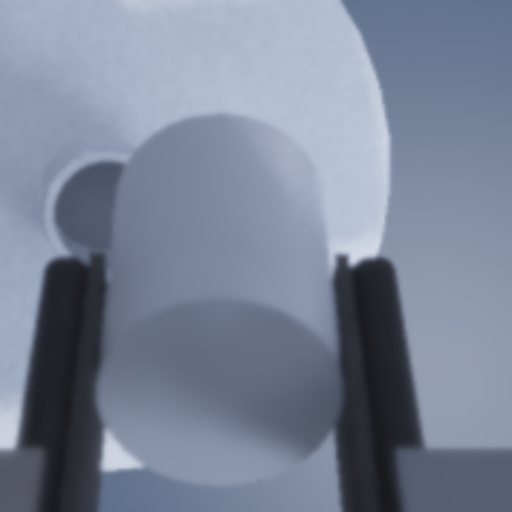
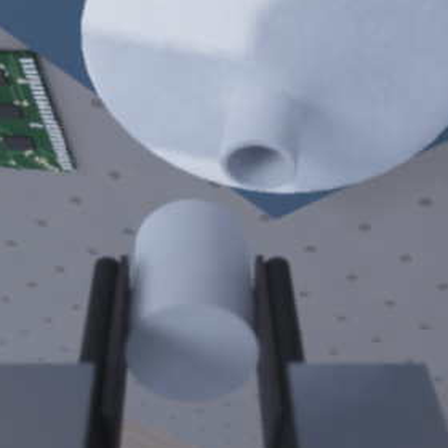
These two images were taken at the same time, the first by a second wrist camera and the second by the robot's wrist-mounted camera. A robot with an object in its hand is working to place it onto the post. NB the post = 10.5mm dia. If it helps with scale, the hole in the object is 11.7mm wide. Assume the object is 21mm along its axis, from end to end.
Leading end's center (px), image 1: [219, 203]
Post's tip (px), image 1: [108, 215]
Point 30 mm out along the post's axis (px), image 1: [147, 299]
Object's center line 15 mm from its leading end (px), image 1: [219, 333]
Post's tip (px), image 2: [257, 166]
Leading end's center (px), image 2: [191, 247]
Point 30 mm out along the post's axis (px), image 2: [228, 370]
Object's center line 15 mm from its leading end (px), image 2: [191, 320]
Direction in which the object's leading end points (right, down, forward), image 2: [0.00, -0.65, 0.76]
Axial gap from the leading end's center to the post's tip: 12.2 mm
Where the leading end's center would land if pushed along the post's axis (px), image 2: [205, 172]
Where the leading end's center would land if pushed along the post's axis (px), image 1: [196, 179]
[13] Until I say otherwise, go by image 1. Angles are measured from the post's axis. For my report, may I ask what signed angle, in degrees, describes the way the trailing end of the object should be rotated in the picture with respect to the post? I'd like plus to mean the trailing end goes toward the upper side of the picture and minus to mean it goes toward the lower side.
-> +24°
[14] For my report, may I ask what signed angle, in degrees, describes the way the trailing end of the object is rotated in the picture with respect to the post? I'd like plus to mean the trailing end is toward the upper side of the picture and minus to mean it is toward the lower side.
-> -24°
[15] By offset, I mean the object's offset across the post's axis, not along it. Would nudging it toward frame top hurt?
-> Yes
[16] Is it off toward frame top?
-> Yes
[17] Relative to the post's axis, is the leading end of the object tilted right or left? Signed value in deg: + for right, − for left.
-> 8
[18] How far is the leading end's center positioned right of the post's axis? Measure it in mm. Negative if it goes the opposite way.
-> 7.1
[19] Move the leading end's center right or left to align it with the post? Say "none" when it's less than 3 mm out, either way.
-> Left
